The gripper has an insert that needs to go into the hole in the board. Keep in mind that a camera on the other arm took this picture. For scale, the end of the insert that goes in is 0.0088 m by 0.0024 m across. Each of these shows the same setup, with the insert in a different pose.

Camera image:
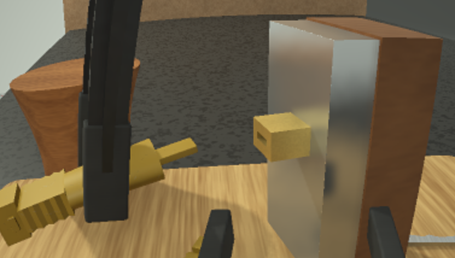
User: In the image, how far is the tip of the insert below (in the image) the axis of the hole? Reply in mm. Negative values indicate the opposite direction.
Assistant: -1.5
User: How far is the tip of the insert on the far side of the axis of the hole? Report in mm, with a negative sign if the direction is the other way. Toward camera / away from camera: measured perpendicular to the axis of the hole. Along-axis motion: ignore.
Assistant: 3.2
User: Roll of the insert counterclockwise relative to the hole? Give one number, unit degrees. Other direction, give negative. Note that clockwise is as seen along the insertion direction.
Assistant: 0
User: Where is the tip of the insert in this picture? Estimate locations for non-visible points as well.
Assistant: [194, 144]

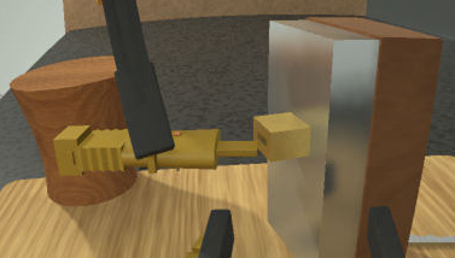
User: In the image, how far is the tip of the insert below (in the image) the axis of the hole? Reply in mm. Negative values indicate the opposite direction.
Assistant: 3.2
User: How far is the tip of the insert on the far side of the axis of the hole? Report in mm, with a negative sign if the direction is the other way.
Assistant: -1.3
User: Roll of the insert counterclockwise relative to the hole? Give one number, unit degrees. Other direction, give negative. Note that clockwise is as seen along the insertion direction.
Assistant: 1
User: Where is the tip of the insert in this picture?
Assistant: [257, 148]

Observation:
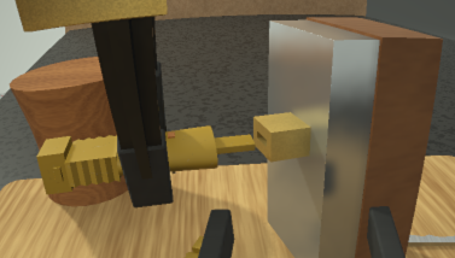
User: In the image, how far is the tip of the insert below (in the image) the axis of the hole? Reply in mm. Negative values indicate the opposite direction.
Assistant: 0.8
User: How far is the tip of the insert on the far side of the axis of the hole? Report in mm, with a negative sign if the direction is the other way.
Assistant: -2.0
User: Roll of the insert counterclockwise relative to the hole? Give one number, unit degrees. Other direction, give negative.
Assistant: -1
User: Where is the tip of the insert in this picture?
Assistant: [252, 142]

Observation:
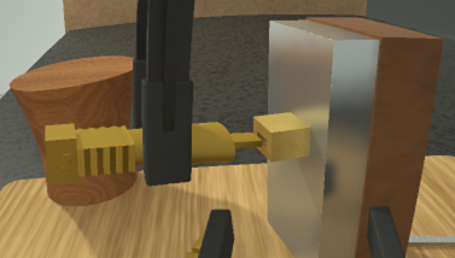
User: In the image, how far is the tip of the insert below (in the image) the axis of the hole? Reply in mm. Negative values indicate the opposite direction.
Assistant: 0.1
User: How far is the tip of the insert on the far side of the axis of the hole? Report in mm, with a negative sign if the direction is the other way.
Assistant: 2.2
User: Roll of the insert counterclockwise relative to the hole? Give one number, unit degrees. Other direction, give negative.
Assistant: 0
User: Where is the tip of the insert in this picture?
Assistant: [257, 139]

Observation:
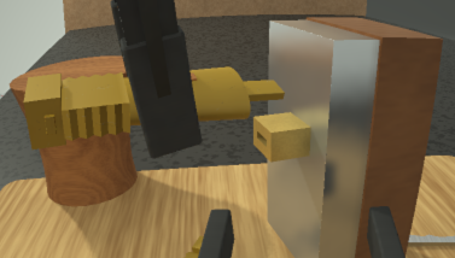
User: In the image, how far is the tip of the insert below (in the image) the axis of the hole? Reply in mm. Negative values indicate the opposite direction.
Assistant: -15.5
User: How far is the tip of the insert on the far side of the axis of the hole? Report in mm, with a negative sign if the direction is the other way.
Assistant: -21.6
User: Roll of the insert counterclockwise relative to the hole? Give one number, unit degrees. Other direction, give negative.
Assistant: -13
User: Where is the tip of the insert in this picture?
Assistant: [278, 89]

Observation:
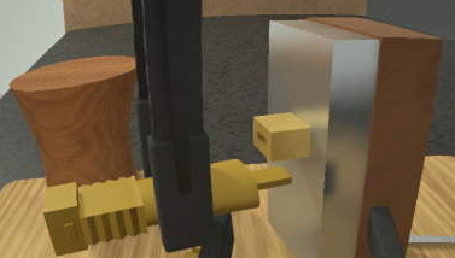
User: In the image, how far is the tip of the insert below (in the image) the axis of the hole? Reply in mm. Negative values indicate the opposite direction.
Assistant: 13.1
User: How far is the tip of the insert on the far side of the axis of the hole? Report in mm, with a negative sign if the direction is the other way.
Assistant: -18.2
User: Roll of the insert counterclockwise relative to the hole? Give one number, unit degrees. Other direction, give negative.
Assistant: -1
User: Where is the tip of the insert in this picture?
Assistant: [286, 174]

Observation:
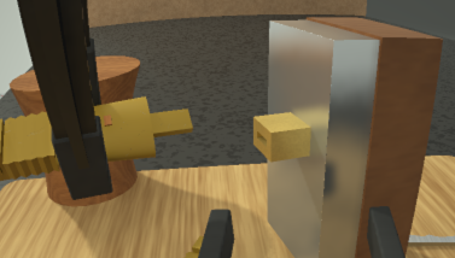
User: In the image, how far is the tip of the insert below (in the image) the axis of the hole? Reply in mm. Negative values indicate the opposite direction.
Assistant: -9.9
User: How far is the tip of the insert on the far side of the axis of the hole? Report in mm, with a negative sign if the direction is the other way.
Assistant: 1.4
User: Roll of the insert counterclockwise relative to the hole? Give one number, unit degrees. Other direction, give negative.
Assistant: -32
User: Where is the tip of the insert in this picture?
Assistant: [190, 120]

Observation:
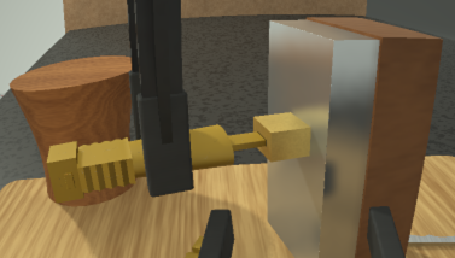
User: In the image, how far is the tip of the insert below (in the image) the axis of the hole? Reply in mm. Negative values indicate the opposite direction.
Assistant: 0.0
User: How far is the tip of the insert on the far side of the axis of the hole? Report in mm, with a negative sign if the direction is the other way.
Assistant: 0.0
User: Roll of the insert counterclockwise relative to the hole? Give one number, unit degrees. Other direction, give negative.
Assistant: 0
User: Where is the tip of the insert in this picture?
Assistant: [261, 138]
